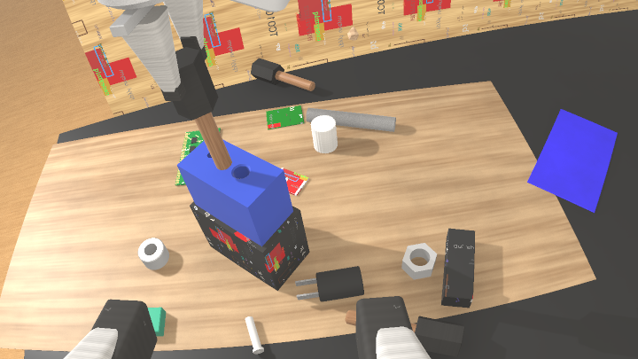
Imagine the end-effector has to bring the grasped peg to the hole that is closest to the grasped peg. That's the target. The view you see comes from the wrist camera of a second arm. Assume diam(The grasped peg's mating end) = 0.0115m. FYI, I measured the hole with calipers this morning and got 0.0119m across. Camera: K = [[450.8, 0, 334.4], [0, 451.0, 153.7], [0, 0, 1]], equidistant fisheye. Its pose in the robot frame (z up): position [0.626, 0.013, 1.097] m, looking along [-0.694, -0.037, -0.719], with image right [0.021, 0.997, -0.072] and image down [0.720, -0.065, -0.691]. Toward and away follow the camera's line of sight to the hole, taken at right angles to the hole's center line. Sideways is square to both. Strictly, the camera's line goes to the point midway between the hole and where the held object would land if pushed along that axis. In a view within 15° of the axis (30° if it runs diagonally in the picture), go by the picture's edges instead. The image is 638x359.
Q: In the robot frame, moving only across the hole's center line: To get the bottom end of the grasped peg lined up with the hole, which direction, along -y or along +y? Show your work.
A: Move right ≈ 9.3 mm, along [-0.37, 0.93, 0.00]
Move farther from the camera ≈ -3.6 mm, along [-0.93, -0.37, 0.00]
y: 9.3 × 0.93 + -3.6 × -0.37 = 10.0 mm
So: +y

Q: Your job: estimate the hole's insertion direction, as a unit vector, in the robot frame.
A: [0.00, 0.00, -1.00]

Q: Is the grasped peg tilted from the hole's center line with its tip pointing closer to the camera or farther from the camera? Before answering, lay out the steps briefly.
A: If it were straight, the grasped peg would be seen about 46° from end-on
It's seen about 48° from end-on
Its top leans 48 - 46 = 2° farther from the camera, so its tip points closer to the camera
So: closer

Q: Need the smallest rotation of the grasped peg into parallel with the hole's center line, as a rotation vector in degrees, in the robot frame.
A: [-4, 1, 0]

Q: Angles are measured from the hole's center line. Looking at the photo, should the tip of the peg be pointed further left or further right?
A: It should be pointed further left.

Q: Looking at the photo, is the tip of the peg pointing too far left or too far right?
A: It's pointing too far right.
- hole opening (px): (241, 171)
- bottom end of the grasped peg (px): (224, 165)
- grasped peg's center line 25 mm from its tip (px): (213, 139)
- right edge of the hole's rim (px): (249, 168)
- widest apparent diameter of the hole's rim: 17 px
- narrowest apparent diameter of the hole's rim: 12 px
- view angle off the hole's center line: 44 deg
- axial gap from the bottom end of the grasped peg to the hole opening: 7.0 mm
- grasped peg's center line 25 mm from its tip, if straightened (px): (215, 139)
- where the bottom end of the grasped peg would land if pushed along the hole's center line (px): (227, 172)
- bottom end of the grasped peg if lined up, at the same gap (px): (238, 164)
